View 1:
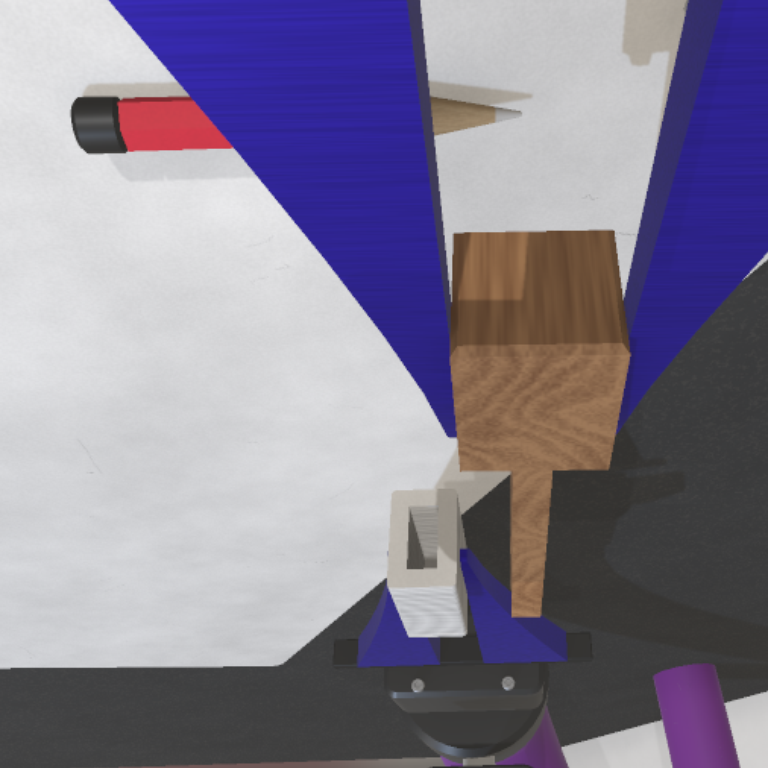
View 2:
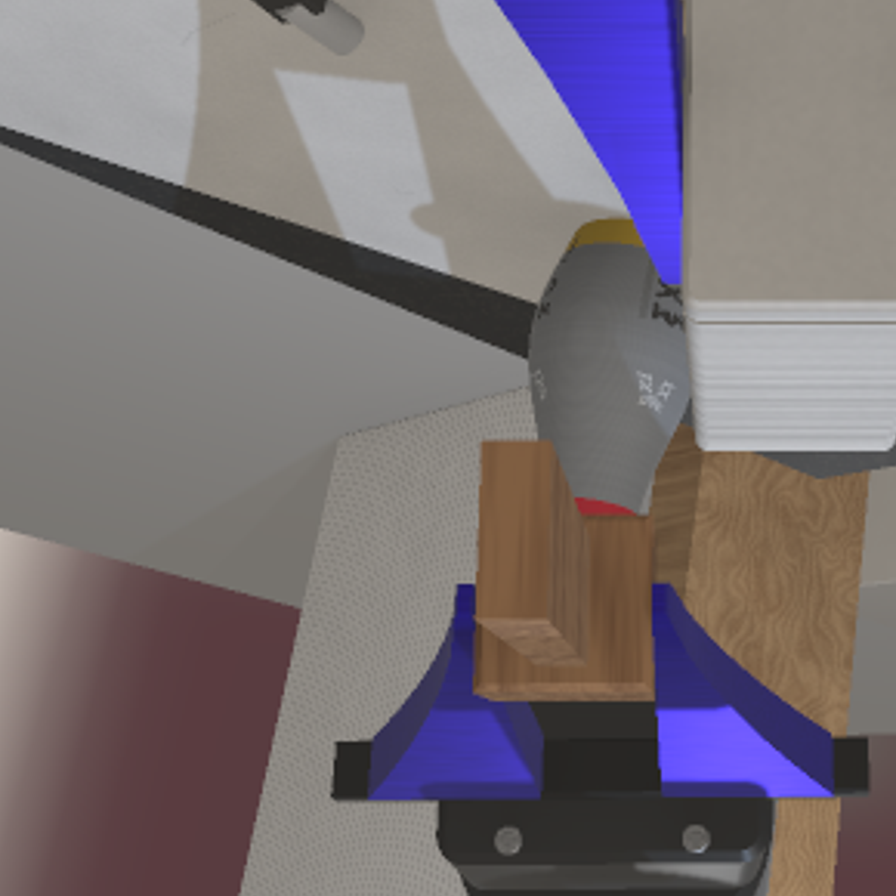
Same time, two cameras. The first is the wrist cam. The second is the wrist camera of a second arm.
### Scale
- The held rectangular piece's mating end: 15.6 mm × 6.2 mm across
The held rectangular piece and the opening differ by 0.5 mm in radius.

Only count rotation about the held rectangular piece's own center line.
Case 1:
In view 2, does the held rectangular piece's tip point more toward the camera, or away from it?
Toward
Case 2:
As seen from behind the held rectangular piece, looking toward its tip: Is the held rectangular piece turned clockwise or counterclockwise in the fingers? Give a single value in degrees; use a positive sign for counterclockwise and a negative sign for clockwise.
0
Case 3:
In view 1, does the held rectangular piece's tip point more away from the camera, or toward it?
Away
